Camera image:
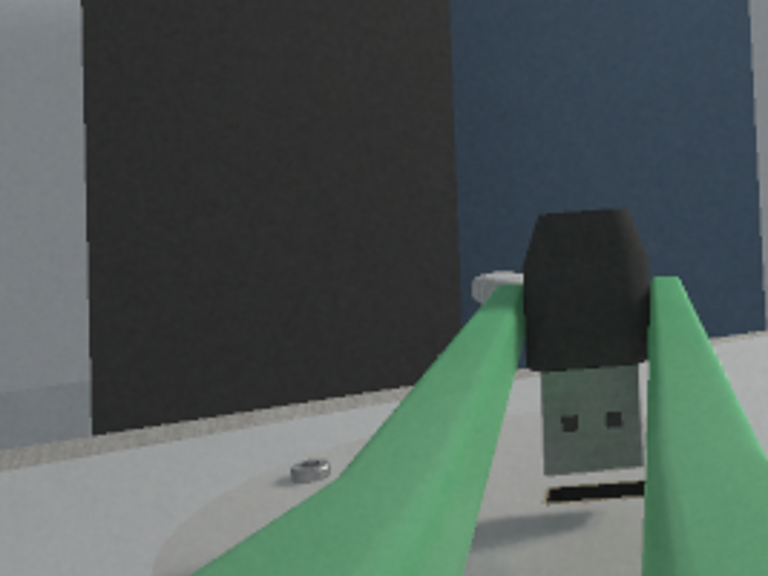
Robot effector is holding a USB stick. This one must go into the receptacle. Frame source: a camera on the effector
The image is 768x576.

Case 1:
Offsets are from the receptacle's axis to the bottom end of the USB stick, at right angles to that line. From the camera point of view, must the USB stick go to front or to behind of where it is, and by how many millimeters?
To behind, 5 mm

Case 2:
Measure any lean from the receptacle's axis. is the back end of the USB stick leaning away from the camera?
yes

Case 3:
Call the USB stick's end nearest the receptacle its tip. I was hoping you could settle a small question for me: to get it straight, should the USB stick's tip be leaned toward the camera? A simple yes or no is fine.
No

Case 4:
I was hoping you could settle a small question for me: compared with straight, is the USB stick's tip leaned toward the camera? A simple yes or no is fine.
Yes
